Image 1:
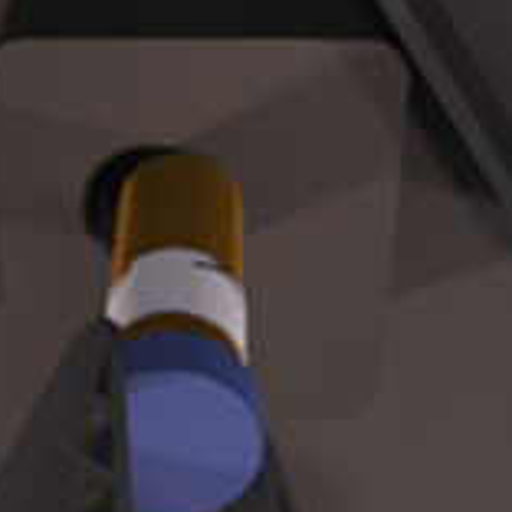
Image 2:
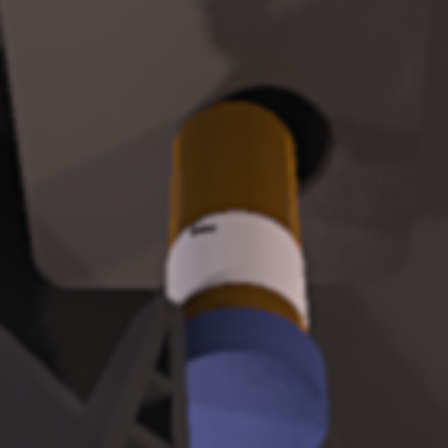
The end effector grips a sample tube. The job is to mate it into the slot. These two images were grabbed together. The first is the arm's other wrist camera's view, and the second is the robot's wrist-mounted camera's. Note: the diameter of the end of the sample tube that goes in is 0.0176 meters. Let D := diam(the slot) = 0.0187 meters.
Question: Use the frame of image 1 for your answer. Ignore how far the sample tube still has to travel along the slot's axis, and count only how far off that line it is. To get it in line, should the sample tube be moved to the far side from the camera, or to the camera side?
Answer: To the far side from the camera, 1.0 mm.
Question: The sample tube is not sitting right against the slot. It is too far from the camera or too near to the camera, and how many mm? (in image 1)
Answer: Too near to the camera, by 1.0 mm.
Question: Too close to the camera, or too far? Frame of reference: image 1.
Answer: Too close.
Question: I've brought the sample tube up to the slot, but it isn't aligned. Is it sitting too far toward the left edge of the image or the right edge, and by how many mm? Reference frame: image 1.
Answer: The right edge, 4.4 mm
